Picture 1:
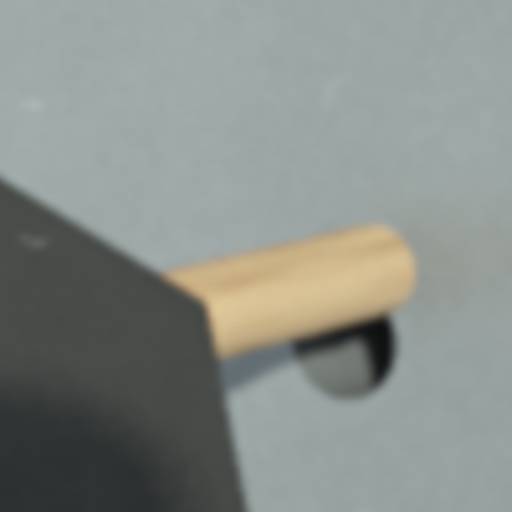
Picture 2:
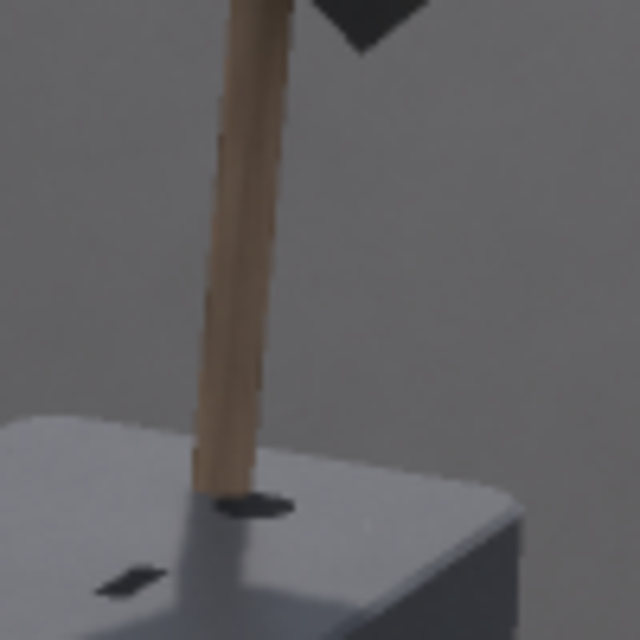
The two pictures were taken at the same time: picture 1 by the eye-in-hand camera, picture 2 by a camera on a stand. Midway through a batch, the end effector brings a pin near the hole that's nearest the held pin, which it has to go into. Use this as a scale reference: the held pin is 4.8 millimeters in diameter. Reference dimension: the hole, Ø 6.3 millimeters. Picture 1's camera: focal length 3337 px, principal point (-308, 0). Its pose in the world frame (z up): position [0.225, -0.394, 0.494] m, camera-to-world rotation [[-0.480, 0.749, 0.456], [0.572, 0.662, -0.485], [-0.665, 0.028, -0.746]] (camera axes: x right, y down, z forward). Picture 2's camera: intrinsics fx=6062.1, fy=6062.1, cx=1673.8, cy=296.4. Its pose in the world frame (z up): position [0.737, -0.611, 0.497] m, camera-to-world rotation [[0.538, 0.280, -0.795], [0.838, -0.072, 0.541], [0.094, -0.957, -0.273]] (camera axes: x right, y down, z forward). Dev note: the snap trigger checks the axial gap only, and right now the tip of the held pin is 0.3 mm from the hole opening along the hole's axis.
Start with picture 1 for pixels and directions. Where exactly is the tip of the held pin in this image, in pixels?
(372, 269)
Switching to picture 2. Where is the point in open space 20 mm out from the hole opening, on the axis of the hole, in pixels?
(261, 262)
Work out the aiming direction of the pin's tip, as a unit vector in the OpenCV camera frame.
[-0.14, 0.96, 0.23]
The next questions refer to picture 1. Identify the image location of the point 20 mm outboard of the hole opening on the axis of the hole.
(128, 384)
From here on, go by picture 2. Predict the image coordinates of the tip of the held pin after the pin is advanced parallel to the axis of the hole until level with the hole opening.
(221, 491)
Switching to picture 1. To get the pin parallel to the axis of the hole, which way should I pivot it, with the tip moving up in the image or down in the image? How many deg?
2° down
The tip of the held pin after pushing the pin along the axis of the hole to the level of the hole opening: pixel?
(375, 269)
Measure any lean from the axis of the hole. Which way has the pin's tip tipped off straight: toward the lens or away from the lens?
Away from the lens, by 2°.
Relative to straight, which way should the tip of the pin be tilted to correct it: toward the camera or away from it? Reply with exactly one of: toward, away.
toward
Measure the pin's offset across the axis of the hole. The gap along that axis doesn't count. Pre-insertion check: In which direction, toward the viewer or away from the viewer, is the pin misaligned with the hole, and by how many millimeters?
Toward the viewer, 2.8 mm
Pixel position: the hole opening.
(343, 340)
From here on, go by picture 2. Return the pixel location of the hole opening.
(253, 506)
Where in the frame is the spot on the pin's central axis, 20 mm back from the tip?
(241, 243)
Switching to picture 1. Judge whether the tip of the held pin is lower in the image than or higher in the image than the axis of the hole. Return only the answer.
Higher
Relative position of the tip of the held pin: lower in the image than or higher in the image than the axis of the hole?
Higher
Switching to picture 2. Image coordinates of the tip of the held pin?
(221, 487)
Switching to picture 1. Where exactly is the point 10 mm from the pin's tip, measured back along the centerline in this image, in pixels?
(279, 293)
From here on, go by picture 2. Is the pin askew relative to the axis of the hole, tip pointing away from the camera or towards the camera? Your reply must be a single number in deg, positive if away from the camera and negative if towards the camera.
-2
